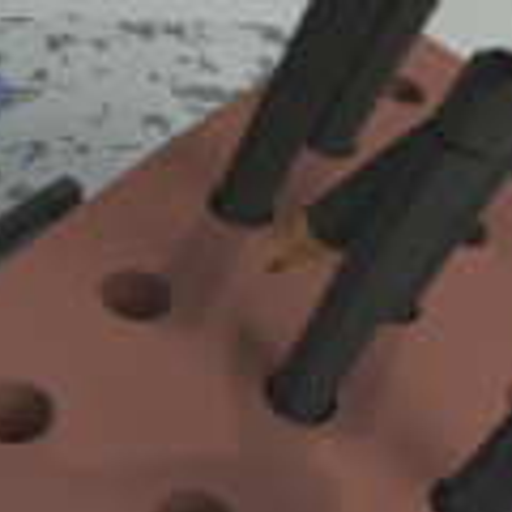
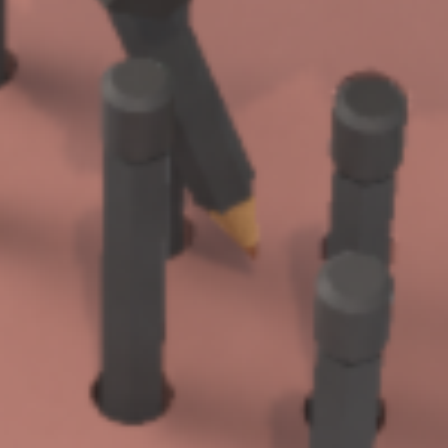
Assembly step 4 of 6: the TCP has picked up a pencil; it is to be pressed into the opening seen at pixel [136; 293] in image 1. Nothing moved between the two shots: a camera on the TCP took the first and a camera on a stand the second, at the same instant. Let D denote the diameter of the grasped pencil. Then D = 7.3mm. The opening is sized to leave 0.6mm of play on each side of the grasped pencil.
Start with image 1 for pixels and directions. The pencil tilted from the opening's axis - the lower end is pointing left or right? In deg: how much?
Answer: left, 18°

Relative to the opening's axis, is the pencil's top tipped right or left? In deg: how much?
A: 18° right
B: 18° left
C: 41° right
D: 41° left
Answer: A

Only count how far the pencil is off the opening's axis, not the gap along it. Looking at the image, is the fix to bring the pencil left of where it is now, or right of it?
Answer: The fix is to bring it left.

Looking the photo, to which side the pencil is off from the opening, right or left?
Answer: Right

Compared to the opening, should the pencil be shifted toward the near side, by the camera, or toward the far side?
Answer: Toward the near side, 4.0 mm.

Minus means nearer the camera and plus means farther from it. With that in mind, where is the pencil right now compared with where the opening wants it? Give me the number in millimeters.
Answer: +4.0 mm
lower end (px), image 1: (269, 271)
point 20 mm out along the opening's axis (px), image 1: (187, 164)
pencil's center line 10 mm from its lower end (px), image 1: (324, 229)
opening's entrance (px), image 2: (359, 248)
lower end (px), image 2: (255, 256)
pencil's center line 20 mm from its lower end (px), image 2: (199, 132)
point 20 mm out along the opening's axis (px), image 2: (369, 126)
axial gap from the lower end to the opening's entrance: 6.3 mm
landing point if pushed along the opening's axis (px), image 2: (253, 293)
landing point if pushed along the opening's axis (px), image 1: (250, 307)
